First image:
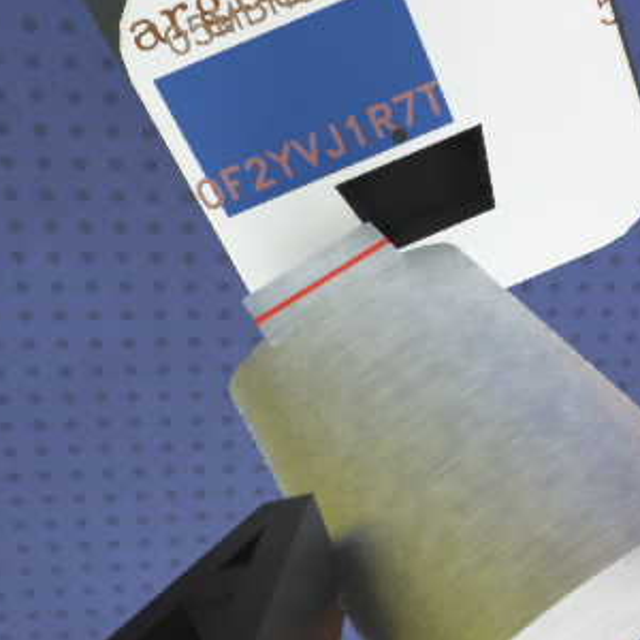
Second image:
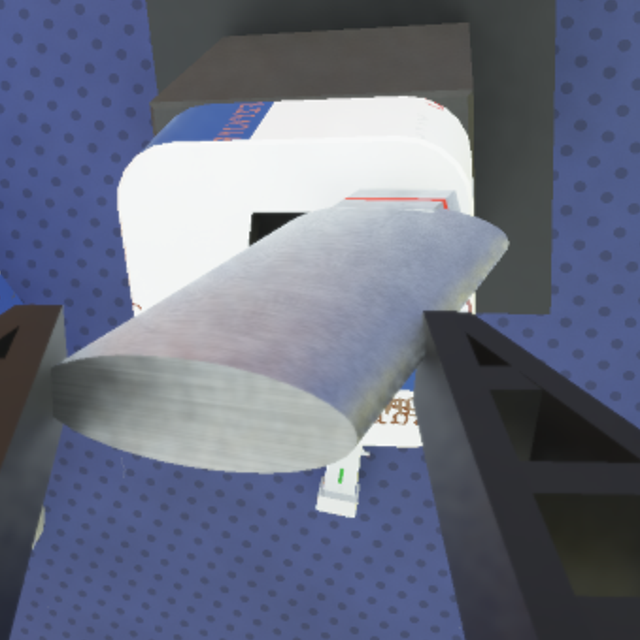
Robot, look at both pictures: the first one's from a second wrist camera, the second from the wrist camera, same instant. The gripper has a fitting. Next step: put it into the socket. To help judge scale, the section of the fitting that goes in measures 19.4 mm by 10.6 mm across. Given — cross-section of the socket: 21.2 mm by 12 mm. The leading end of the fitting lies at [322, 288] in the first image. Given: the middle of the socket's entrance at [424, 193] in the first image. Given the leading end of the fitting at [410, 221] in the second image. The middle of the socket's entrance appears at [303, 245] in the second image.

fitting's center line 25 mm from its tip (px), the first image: [392, 375]
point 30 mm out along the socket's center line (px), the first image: [459, 286]
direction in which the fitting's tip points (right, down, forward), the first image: [-0.46, -0.43, 0.78]
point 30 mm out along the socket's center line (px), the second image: [270, 334]
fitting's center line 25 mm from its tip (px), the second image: [353, 268]
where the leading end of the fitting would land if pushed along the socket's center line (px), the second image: [411, 213]
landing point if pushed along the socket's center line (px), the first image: [321, 278]

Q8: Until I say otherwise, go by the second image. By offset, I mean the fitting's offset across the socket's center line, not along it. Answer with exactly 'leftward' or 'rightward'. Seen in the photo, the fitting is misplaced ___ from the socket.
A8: rightward

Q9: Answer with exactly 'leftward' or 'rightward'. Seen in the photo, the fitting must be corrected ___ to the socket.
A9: leftward

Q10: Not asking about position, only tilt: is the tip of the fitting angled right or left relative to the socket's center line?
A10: right

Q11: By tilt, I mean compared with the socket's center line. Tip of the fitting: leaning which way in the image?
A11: Right

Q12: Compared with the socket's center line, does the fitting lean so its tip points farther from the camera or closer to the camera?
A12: farther

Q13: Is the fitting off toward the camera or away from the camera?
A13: toward the camera

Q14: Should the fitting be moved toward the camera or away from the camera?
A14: away from the camera

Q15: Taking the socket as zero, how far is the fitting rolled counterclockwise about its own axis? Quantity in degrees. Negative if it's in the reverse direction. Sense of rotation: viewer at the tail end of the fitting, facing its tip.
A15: 3

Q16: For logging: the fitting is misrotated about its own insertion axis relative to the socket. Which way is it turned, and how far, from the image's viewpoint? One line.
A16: counterclockwise 3 degrees

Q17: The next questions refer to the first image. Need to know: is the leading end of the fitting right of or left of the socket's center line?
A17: left
